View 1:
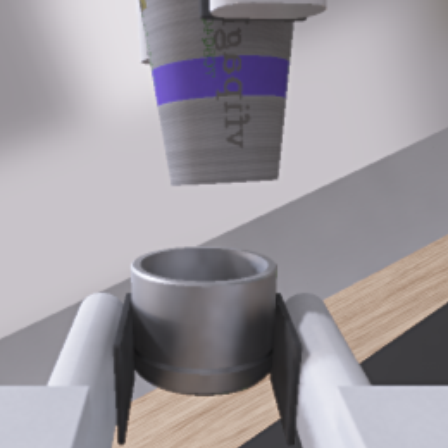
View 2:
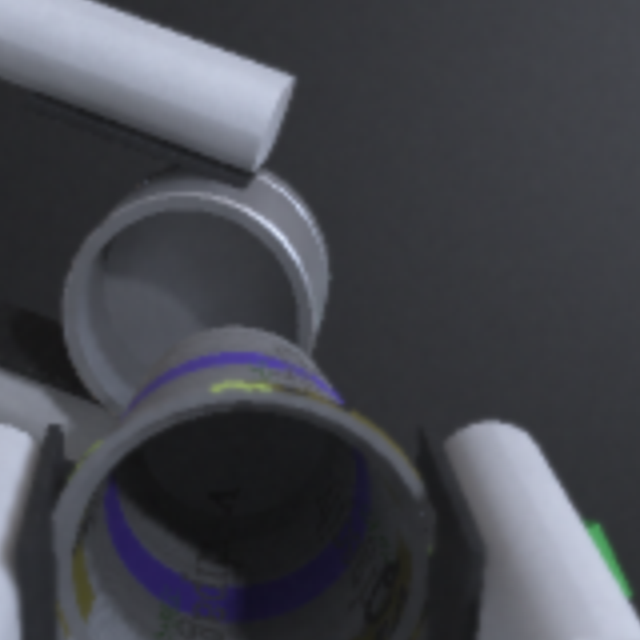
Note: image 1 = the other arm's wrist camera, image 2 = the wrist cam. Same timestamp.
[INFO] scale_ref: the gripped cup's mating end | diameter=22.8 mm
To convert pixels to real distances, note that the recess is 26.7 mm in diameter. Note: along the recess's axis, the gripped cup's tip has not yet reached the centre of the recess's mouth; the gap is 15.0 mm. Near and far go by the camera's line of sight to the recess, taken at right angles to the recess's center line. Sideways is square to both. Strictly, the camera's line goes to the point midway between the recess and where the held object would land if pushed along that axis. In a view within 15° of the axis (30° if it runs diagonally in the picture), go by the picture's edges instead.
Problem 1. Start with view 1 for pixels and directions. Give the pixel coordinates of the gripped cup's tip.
[224, 182]
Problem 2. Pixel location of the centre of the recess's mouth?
[203, 263]
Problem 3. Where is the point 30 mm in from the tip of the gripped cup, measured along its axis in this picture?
[218, 29]
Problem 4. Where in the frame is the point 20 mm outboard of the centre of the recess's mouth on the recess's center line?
[205, 164]
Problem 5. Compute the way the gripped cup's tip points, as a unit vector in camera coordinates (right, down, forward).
[0.05, 0.97, 0.26]
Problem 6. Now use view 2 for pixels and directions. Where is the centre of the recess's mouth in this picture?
[186, 323]
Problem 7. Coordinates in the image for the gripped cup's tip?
[232, 426]
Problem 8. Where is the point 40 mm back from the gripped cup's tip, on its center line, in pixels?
[242, 578]
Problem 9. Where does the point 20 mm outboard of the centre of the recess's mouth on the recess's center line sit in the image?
[158, 374]
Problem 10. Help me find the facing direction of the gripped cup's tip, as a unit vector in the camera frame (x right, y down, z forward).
[0.03, -0.44, 0.90]
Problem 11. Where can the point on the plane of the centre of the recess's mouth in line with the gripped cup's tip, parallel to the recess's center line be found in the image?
[248, 384]
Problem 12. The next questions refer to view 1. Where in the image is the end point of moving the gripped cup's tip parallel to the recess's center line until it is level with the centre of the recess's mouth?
[222, 252]
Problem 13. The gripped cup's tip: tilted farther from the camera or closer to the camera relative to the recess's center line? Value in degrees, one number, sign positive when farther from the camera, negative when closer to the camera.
-8
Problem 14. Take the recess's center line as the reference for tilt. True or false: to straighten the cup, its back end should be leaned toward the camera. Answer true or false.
true
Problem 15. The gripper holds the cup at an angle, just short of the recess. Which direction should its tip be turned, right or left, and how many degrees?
Left, 3 degrees
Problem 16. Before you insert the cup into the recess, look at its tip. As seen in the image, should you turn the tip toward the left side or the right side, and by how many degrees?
The left side, 3 degrees
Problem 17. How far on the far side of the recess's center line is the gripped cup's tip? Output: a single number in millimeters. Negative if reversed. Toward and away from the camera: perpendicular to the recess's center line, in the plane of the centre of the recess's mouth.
+10
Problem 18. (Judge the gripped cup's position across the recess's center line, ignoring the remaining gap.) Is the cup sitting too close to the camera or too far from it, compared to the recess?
Too far
